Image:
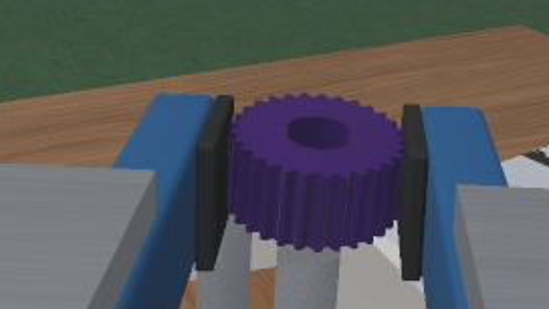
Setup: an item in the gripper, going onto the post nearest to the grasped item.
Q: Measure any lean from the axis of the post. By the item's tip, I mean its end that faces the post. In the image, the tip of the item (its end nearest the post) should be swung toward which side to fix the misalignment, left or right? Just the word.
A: right
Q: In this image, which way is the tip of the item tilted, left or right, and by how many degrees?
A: Left, 2 degrees
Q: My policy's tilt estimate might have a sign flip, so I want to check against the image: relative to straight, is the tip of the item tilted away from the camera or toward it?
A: The tip is tilted away from the camera.
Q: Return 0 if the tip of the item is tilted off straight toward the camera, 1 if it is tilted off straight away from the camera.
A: 1
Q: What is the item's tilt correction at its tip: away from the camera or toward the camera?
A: The tip needs 5° toward the camera.
